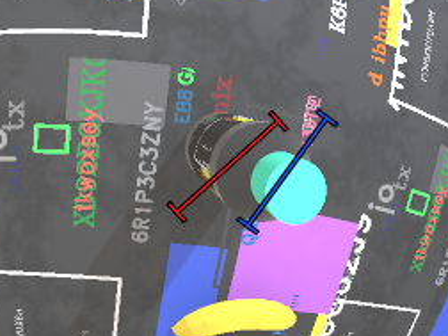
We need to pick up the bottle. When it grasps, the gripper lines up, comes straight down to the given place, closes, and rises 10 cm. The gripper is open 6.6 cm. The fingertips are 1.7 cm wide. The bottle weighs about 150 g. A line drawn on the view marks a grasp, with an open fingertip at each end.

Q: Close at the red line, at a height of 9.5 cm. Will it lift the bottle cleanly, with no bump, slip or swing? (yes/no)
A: no
